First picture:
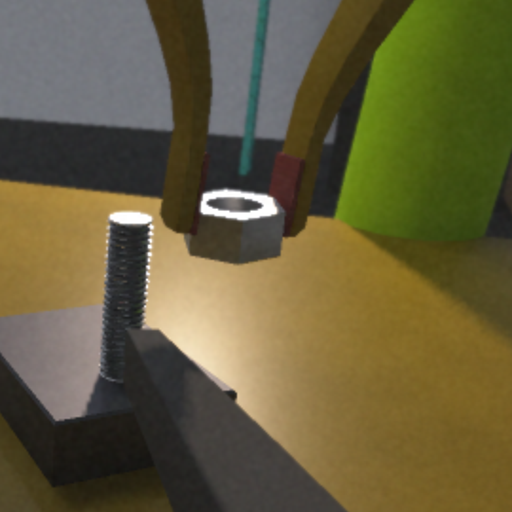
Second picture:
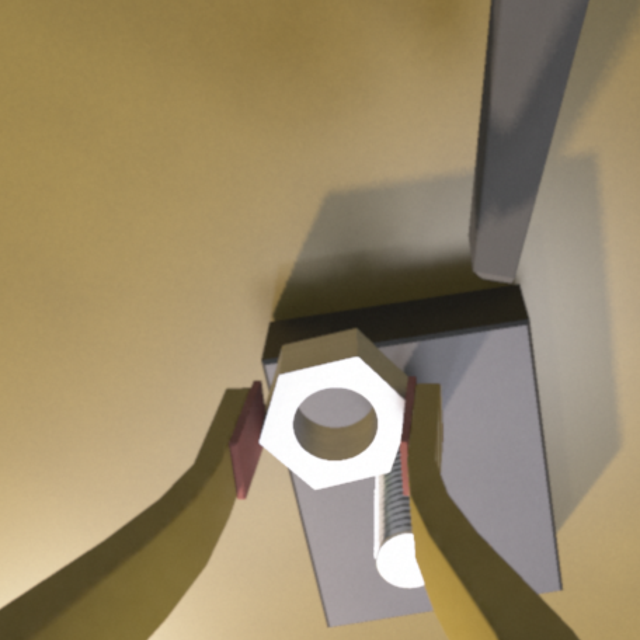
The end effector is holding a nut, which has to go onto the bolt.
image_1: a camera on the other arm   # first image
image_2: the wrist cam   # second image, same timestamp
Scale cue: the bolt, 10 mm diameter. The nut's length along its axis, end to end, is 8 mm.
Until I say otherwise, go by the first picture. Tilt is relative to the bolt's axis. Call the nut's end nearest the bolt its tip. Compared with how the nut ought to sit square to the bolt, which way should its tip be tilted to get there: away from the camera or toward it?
Toward it
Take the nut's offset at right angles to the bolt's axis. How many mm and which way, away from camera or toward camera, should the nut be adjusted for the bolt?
21.6 mm away from the camera.
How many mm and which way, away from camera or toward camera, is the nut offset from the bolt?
21.6 mm toward the camera.
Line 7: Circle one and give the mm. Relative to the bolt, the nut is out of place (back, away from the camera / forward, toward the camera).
Forward, toward the camera, 21.6 mm
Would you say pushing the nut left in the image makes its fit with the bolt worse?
No
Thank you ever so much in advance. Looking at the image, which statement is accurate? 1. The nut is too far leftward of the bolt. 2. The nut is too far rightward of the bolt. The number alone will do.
2
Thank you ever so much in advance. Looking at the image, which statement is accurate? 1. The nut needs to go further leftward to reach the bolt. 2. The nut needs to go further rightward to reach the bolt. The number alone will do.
1
